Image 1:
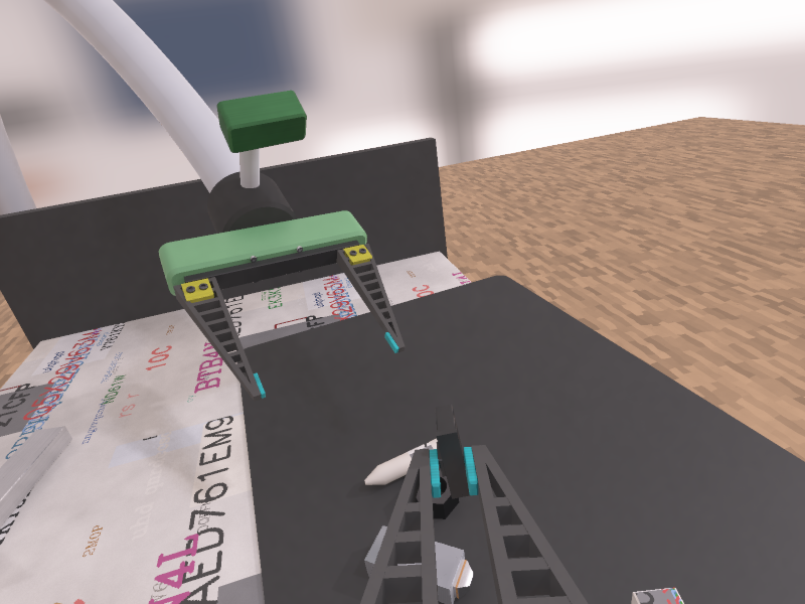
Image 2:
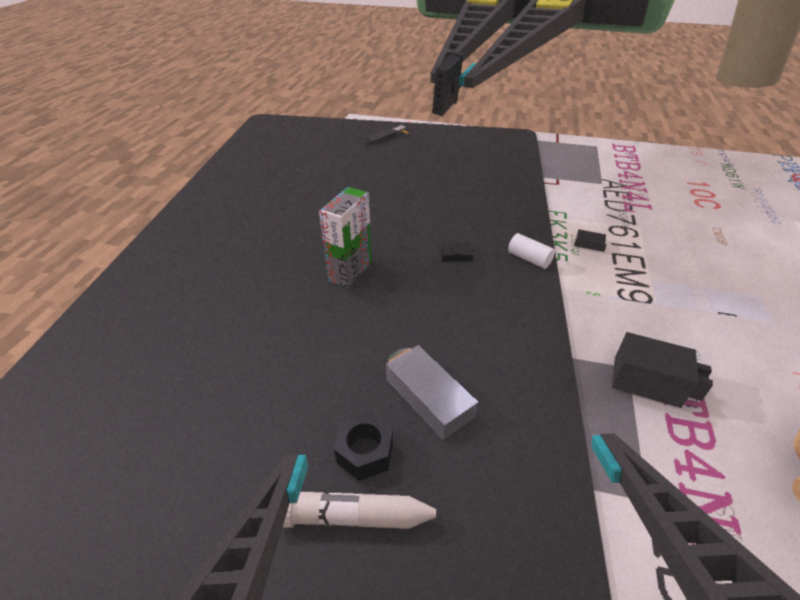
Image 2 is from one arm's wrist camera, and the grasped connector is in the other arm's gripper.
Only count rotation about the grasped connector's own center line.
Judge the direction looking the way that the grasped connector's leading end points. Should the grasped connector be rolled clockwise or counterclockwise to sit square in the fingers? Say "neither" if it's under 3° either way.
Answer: clockwise

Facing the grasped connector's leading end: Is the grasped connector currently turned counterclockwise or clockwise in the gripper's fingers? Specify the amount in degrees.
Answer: clockwise, 8°

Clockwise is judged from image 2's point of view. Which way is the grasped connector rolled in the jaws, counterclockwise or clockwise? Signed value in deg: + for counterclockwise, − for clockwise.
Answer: -8

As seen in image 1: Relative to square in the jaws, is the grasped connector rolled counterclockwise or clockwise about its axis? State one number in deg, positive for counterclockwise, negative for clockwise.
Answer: 8

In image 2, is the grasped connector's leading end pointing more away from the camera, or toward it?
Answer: toward
